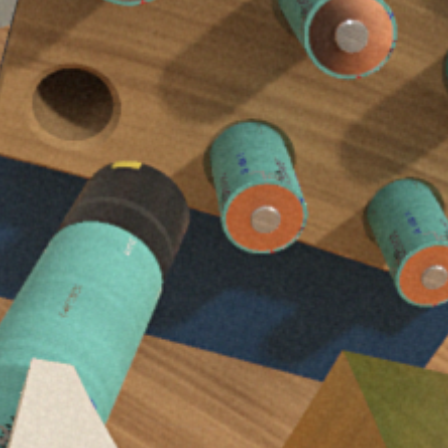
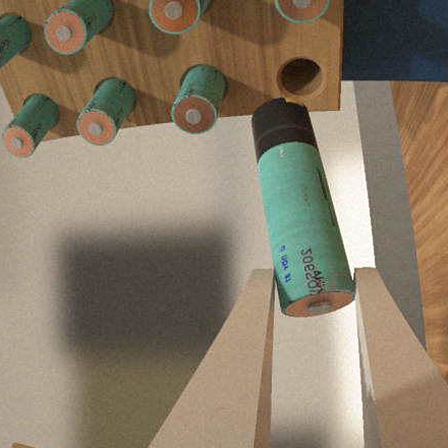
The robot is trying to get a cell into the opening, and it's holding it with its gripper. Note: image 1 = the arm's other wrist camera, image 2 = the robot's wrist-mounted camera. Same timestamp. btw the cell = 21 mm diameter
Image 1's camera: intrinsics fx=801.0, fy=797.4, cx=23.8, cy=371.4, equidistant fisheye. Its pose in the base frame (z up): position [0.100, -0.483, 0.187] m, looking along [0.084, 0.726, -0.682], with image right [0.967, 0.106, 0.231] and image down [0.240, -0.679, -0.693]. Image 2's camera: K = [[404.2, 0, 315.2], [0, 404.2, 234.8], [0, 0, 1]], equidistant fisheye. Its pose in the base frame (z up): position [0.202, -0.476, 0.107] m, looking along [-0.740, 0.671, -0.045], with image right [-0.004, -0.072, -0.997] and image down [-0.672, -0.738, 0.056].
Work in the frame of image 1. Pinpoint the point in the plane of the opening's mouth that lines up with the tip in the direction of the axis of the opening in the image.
(133, 88)
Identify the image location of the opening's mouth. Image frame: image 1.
(72, 108)
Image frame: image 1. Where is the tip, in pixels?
(136, 207)
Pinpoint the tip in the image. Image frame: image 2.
(280, 118)
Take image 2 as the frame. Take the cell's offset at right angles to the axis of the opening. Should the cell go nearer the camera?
No
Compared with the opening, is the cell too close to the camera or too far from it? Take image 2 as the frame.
Too close
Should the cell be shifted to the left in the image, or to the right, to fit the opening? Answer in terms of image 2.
It should be shifted to the right.
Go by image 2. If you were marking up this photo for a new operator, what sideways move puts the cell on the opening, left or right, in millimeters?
Right, 10 mm
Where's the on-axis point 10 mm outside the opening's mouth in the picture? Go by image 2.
(302, 87)
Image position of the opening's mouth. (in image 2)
(301, 79)
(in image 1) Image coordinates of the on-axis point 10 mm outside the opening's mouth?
(70, 124)
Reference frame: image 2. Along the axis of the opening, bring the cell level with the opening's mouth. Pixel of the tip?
(280, 55)
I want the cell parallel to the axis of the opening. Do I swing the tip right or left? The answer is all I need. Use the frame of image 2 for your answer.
right
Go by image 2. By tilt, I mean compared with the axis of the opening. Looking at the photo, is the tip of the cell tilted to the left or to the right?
To the left.
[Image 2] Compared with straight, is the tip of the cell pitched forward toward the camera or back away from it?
The tip is pitched forward toward the camera.
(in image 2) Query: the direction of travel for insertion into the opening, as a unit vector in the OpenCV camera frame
[-0.07, -0.74, 0.67]
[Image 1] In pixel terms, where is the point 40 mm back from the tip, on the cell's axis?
(66, 344)
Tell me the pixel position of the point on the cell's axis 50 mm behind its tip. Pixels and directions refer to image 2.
(305, 240)
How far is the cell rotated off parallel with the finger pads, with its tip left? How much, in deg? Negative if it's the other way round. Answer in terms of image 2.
10
